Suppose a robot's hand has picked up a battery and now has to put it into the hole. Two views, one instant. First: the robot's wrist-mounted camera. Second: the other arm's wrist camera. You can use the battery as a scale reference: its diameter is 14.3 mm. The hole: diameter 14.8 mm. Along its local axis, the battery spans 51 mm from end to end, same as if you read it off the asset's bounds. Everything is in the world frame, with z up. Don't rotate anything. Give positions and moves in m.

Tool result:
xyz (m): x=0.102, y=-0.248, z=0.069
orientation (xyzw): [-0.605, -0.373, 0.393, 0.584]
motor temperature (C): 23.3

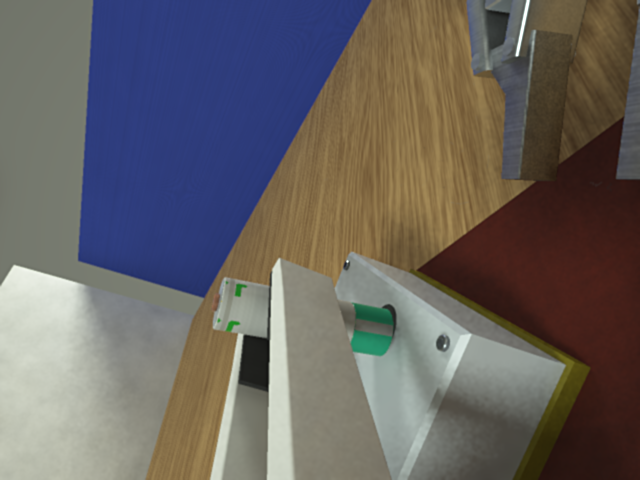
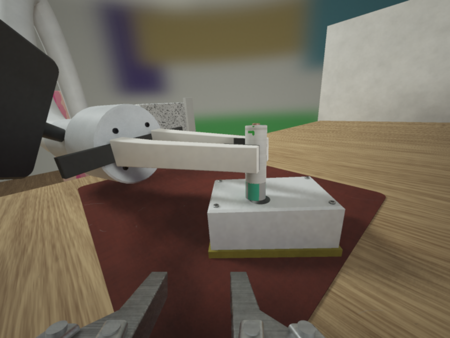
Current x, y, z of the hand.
x=0.102, y=-0.248, z=0.069

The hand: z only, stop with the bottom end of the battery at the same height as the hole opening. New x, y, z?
x=0.102, y=-0.248, z=0.068
